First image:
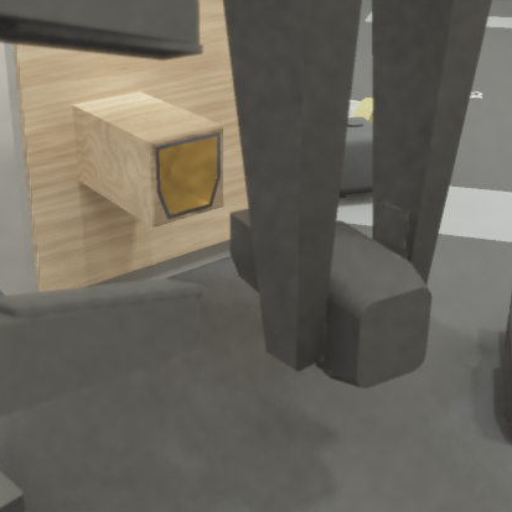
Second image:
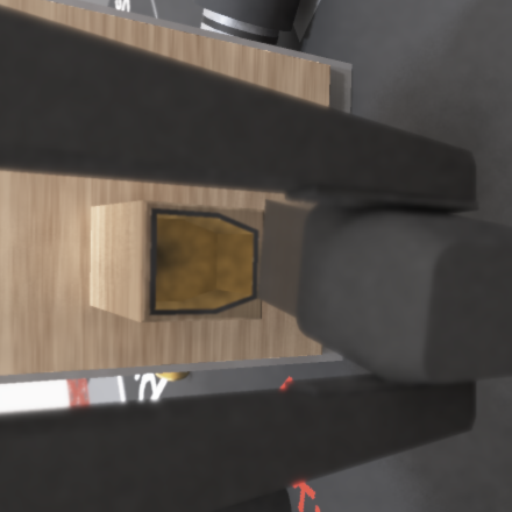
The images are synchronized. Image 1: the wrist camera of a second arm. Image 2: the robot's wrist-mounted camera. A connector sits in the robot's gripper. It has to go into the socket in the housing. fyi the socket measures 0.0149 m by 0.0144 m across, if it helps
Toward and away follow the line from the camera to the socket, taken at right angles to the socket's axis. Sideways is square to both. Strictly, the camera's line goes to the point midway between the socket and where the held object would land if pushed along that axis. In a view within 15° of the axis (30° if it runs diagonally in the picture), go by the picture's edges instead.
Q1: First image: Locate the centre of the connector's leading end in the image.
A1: [259, 238]
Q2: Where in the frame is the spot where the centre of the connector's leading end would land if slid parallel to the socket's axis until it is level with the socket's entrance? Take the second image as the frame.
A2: [251, 248]
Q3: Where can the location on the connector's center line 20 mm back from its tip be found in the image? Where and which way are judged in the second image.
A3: [382, 276]
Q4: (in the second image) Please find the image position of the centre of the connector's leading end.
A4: [308, 250]
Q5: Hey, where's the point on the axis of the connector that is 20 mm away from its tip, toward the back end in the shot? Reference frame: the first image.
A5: [318, 281]
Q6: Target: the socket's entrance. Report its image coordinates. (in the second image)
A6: [206, 263]
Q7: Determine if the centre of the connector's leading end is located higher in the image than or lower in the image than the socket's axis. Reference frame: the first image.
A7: Lower
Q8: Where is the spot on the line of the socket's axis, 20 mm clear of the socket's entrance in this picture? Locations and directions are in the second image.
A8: [257, 267]
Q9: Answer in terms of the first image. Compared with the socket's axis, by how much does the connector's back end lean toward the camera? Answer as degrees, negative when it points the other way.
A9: 6
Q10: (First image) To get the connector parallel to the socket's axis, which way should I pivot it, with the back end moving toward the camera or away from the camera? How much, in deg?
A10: 6 degrees away
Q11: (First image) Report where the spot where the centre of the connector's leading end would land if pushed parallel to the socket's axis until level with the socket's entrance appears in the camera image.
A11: [200, 205]
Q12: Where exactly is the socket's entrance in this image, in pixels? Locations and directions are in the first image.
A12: [189, 176]
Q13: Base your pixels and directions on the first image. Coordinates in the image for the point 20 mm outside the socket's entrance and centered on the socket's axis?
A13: [248, 206]
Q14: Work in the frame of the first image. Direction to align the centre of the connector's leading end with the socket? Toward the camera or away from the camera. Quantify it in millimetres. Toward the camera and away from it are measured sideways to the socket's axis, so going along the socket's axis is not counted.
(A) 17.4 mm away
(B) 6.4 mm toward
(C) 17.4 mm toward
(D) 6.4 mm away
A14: B
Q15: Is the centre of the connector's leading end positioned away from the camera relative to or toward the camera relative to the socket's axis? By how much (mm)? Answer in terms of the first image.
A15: 6.4 mm away
